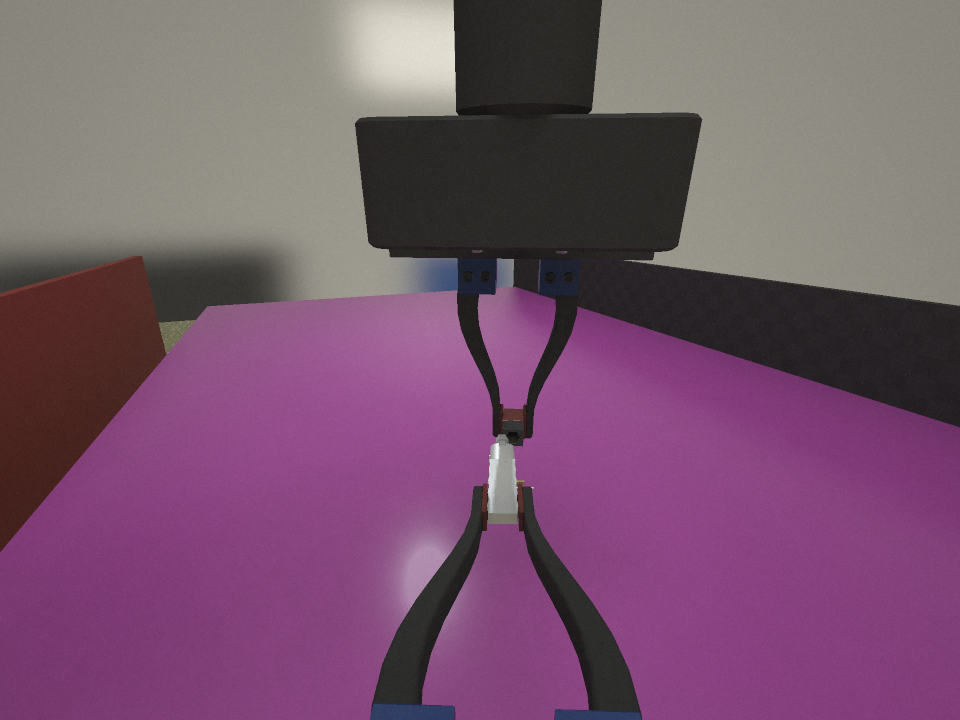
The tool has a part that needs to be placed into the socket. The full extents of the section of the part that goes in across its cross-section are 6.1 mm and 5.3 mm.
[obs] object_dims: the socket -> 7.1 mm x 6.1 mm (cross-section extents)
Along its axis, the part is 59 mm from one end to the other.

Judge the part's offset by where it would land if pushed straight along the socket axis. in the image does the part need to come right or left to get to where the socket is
right
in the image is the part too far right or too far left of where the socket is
too far left
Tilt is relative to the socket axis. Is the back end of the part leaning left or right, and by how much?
Right, 2°
